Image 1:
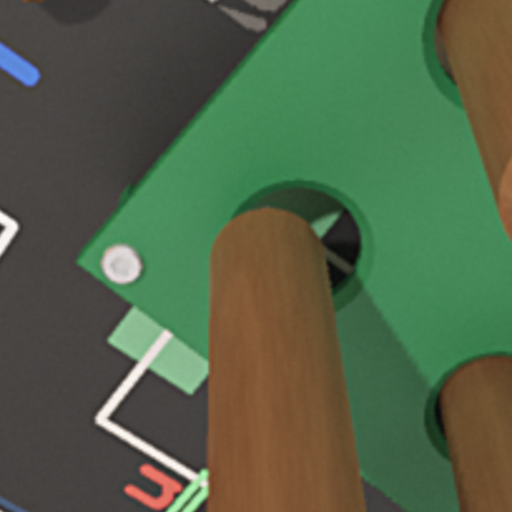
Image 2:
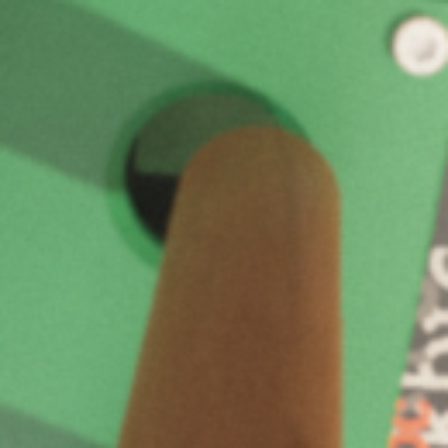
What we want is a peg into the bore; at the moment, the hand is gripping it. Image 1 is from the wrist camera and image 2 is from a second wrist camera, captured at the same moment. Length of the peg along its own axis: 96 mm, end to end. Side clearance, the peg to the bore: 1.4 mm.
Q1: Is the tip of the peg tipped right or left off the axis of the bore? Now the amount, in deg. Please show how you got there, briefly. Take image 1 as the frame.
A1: Tip at [267, 257]
50 mm back along its center line: [279, 424]
If it were straight, that would be at [260, 424]
The difference has a component of 19.0 px right
At about 7.87 px/mm, that's 19.0 / 7.87 = 2.4 mm
Its back end leans asin(2.4 / 50) = 3° that way, so its tip points left
Answer: 3° left
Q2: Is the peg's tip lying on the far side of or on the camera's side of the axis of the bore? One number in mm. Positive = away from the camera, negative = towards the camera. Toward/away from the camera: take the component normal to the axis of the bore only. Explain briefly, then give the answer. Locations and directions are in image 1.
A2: Image 1: tip at [267, 257], bore at [298, 253]
Image 2: tip at [260, 198], bore at [212, 185]
Let g be the gap along the axis, d the offset away from image 1's camera, and s the offset to the right in image 1
s ≈ -5.0 mm
In image 1 it looks 0.7 mm out along the axis: 0.41 g + 0.91 d + 0.03 s = 0.7
In image 2 it looks 1.0 mm out along the axis: 0.3 g - 0.78 d + 0.56 s = 1.0
Solving: g = 7.0 mm, d = -2.2 mm
Answer: -2.2
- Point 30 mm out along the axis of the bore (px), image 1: [299, 339]
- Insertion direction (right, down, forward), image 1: [0.00, -0.57, 0.82]
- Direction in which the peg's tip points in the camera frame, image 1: [-0.05, -0.58, 0.82]
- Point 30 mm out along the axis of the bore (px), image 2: [206, 274]
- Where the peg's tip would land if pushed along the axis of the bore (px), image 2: [259, 180]
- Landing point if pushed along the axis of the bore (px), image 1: [267, 239]
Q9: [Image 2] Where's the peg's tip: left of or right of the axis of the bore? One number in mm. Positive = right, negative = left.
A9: 5.4
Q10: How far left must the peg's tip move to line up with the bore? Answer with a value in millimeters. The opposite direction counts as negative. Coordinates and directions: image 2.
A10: 5.4
